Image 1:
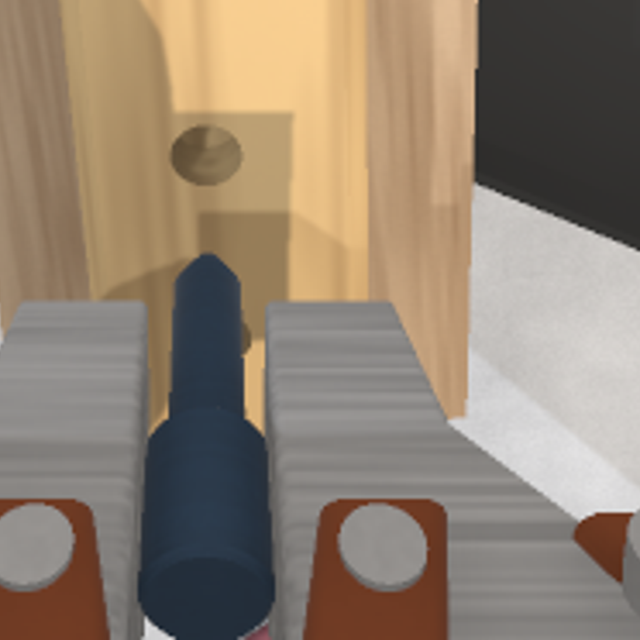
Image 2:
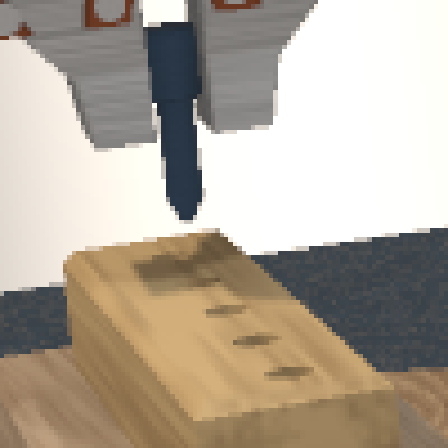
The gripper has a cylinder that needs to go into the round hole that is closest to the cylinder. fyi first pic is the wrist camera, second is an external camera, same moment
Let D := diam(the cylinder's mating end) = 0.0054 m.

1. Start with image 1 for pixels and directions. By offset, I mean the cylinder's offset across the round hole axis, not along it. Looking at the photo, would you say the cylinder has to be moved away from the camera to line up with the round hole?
No
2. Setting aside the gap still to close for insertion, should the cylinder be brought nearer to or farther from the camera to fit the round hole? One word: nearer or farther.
nearer
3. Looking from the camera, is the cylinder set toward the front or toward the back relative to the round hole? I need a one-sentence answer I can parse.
It is set toward the back.
